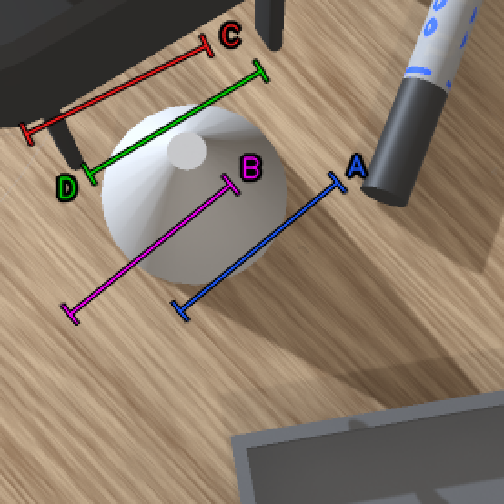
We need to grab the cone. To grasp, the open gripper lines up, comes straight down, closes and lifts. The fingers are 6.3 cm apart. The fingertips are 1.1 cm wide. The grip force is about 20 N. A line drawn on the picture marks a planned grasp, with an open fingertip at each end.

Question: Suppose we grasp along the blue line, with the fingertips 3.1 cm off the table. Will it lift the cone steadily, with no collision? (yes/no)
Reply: no
